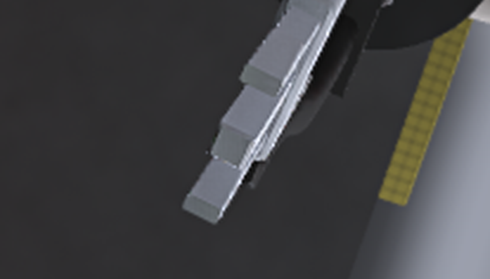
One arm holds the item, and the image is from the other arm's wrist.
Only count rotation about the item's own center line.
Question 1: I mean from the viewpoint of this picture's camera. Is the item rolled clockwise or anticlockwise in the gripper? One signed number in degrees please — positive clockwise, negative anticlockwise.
4

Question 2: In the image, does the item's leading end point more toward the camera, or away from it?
toward

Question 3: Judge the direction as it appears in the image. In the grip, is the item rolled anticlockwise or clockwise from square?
clockwise

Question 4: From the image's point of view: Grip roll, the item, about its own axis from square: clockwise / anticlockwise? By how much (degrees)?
4° clockwise

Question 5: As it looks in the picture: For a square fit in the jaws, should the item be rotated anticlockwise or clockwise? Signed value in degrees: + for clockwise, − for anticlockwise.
-4
